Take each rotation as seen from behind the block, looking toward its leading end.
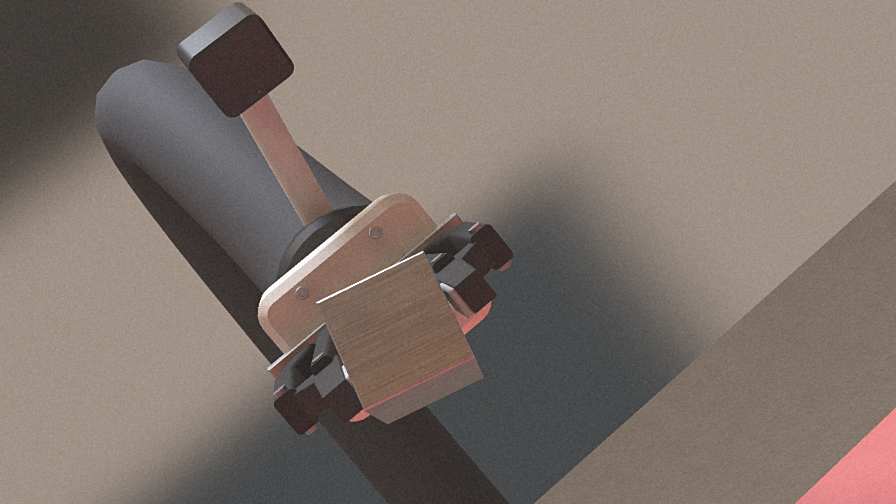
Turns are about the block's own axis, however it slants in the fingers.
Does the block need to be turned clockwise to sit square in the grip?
yes

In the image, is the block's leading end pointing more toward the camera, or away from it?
toward
